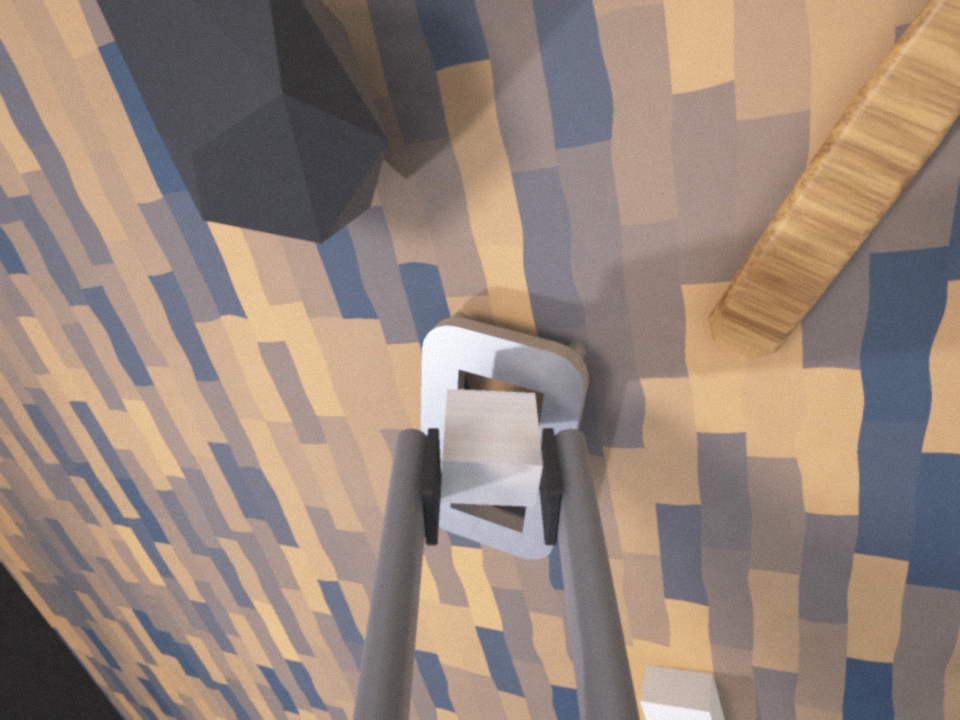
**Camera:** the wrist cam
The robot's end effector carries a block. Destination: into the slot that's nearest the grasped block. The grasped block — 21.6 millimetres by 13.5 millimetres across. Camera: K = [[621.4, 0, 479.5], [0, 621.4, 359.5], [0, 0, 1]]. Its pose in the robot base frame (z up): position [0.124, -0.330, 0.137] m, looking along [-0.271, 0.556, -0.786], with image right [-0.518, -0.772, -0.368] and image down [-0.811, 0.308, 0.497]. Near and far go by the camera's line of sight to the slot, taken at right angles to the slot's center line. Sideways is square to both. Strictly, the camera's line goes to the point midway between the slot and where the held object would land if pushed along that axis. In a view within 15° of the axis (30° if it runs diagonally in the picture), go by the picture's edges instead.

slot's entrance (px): (497, 404)
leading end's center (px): (489, 411)
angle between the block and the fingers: 0.0 deg
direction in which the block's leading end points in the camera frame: [0.00, -0.60, 0.80]
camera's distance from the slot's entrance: 16.4 cm
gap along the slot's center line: 7.2 mm
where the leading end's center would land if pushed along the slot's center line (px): (498, 396)

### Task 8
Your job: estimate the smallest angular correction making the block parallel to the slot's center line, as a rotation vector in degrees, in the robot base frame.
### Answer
[-15, 16, 0]

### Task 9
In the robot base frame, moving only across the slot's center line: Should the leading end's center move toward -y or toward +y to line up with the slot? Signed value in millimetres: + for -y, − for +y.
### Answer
-1.8

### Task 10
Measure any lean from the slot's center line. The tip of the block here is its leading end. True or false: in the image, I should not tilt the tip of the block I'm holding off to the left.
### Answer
True

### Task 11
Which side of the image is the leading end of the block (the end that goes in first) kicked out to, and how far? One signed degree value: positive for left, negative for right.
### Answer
21.4°

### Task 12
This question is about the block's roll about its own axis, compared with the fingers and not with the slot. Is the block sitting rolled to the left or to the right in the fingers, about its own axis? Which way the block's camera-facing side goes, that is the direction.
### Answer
right

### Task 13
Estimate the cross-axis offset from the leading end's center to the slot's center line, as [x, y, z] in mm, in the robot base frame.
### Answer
[-2.2, 1.8, 0.0]

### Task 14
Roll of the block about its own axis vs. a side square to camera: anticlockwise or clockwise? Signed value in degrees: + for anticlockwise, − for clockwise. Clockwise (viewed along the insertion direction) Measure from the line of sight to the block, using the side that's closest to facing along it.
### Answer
-4.9

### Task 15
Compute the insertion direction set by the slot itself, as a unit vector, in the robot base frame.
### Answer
[0.00, 0.00, -1.00]

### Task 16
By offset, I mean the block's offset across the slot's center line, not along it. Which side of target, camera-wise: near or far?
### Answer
Near.
